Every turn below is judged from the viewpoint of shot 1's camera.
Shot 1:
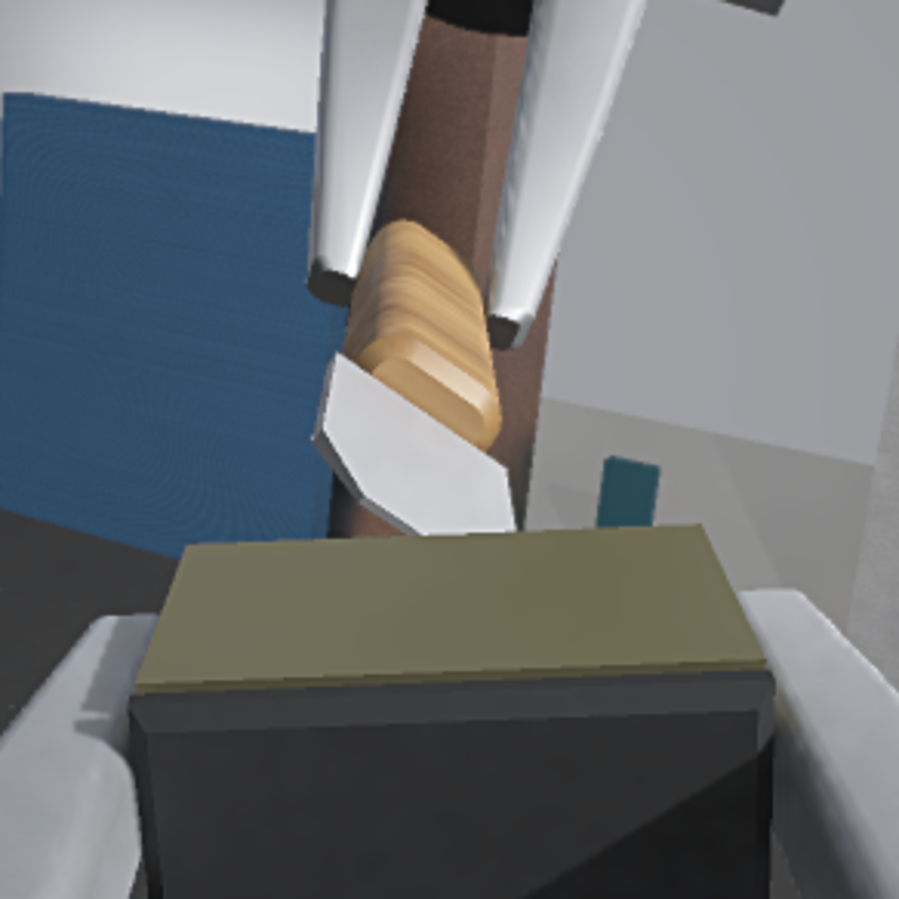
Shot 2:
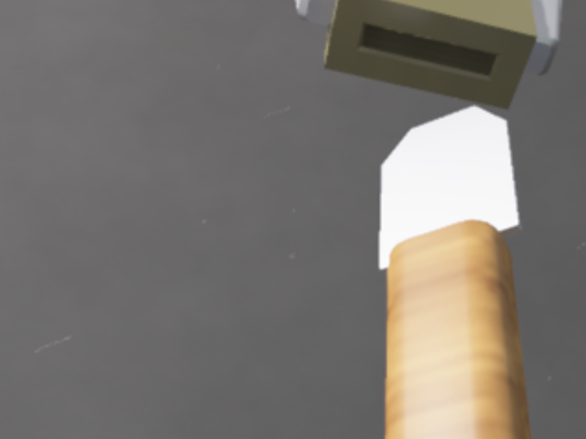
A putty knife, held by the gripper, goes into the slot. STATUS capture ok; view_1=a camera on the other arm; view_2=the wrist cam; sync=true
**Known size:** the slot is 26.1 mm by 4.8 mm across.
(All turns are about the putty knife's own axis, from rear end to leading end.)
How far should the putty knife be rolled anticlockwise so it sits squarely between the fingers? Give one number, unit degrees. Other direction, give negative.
20
